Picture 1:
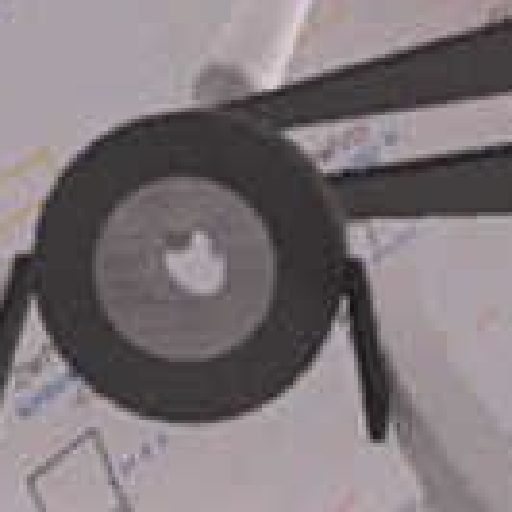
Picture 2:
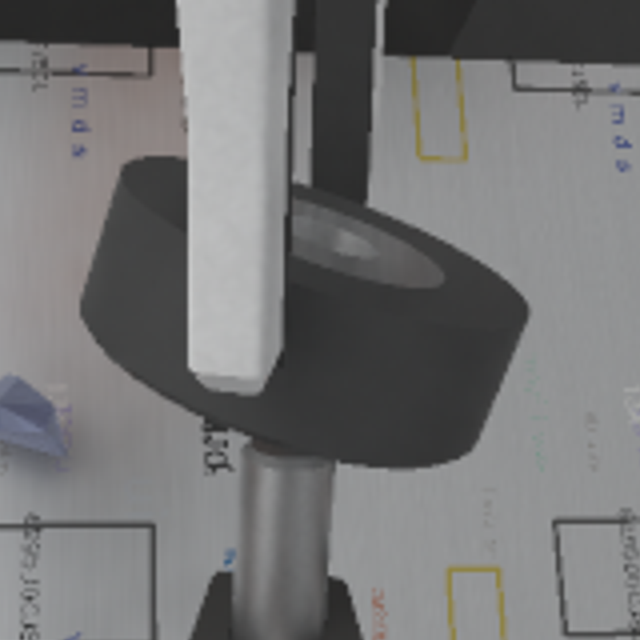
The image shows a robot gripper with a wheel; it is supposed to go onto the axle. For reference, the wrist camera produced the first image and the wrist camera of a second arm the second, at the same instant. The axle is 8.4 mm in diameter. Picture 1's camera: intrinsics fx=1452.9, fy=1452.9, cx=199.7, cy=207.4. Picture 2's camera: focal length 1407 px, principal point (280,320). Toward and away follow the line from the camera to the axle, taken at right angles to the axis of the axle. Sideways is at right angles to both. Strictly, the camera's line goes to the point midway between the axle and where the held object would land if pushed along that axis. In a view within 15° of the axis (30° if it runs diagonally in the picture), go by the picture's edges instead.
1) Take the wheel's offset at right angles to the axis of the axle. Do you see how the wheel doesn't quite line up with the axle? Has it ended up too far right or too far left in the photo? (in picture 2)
It's ended up too far left.
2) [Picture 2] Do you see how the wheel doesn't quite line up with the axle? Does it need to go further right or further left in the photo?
It needs to go further right.
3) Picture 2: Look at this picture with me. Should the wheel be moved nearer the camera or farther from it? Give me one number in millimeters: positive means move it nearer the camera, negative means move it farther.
-5.2 mm
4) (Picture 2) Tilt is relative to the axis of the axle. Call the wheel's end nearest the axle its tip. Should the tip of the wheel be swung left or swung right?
It should be swung right.
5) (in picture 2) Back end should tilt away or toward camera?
away
